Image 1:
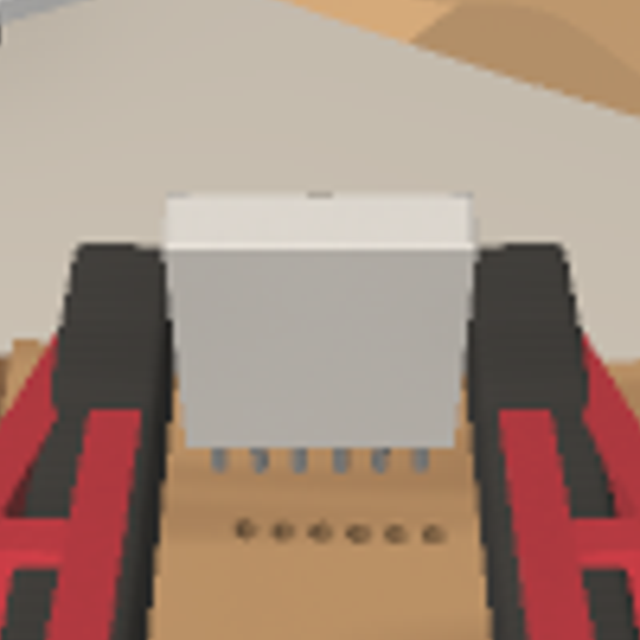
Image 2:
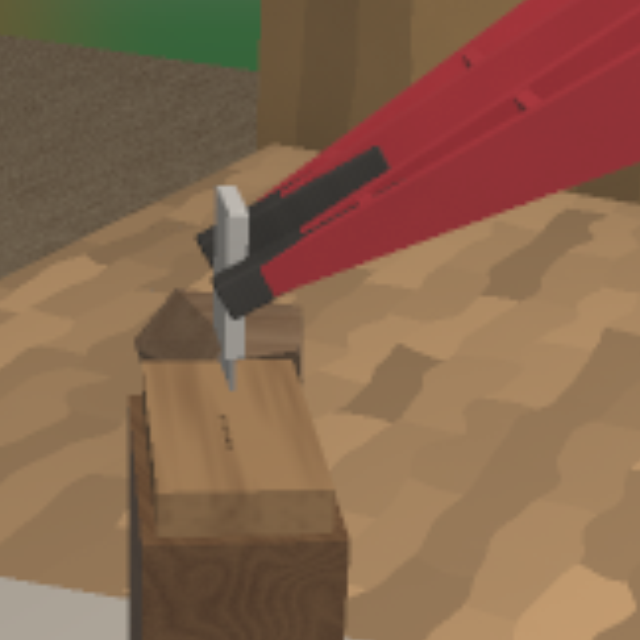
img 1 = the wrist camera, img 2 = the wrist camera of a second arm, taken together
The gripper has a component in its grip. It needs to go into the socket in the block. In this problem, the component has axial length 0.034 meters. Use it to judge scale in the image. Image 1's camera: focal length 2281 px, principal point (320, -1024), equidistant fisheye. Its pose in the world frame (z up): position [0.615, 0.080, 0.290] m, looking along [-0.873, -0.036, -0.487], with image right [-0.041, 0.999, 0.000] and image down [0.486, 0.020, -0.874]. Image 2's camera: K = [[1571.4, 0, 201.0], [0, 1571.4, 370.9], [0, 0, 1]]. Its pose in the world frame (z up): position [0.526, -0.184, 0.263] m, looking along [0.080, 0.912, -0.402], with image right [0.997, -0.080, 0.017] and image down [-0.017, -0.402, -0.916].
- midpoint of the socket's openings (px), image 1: (340, 531)
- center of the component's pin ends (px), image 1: (320, 466)
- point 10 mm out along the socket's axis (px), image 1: (341, 478)
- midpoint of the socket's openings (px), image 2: (225, 430)
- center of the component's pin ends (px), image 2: (227, 376)
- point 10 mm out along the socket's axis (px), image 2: (226, 382)
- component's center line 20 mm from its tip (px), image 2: (230, 273)
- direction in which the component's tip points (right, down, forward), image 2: [-0.02, 0.92, 0.40]
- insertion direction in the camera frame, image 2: [-0.02, 0.92, 0.40]
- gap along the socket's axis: 11.7 mm
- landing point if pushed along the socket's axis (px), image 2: (225, 434)
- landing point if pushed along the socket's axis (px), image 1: (320, 530)
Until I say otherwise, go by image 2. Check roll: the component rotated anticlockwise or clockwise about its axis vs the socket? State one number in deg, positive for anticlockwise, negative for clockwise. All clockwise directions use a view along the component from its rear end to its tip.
+2
